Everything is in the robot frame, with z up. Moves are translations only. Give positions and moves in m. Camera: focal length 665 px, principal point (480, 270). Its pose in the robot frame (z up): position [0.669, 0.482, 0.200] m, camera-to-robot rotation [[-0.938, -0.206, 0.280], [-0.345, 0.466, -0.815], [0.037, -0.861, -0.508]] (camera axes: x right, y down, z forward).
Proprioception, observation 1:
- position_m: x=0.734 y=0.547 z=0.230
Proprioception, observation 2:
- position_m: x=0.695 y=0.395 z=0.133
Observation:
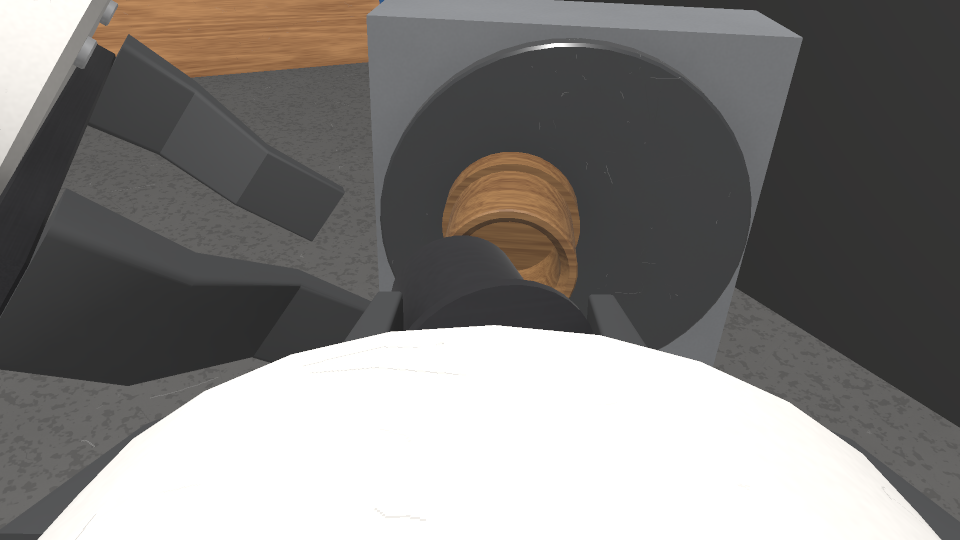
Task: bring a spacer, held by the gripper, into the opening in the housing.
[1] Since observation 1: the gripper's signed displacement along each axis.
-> x=-0.039 y=-0.152 z=-0.097

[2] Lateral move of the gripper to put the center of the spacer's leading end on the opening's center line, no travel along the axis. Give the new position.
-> x=0.686 y=0.392 z=0.119

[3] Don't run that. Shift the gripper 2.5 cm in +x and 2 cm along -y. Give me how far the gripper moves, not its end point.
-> x=0.025 y=-0.020 z=0.000
